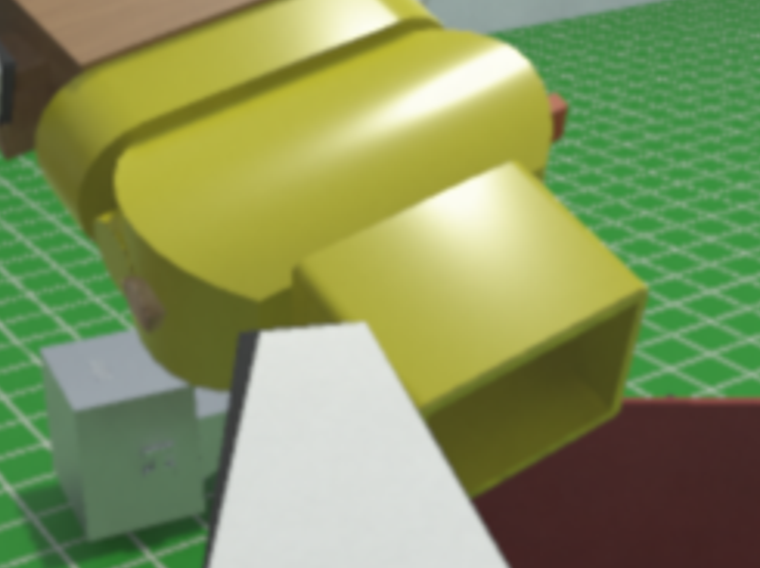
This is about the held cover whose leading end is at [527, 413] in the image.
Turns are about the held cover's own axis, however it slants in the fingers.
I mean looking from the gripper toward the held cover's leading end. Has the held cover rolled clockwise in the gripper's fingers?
yes
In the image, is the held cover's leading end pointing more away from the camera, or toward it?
toward
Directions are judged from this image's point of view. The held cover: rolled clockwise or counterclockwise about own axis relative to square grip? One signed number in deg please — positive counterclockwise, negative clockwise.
13
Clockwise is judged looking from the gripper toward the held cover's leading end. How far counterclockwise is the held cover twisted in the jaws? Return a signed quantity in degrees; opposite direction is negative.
-13
